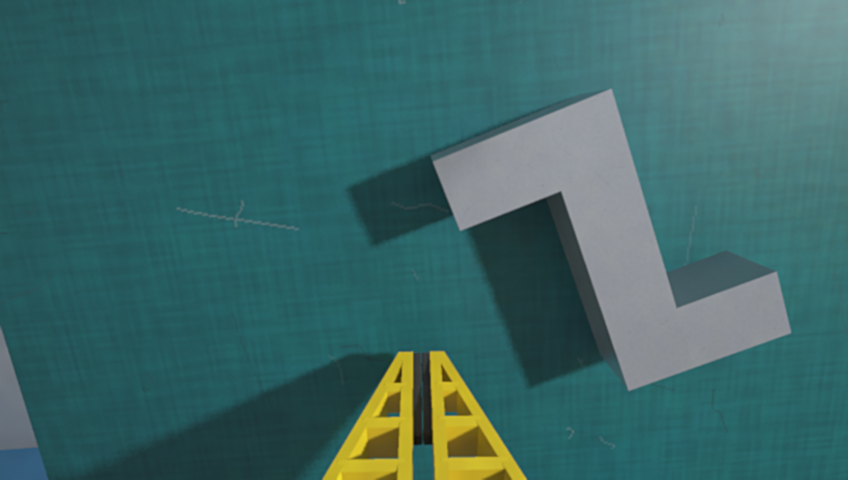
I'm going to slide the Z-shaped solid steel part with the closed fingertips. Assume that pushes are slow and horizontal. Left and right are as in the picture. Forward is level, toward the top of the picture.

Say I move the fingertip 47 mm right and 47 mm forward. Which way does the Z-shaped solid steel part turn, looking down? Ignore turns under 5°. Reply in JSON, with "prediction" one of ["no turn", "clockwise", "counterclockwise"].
{"prediction": "clockwise"}
